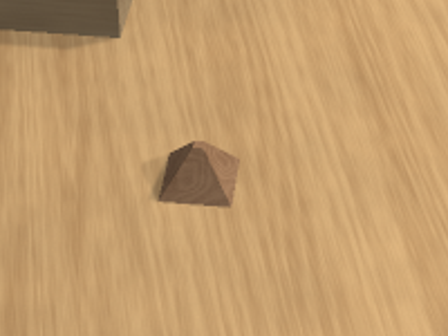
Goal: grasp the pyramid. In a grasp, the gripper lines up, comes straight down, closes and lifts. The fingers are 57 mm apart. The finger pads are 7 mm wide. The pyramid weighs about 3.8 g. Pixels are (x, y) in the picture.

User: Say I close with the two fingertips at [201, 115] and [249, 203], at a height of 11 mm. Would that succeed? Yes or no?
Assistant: No
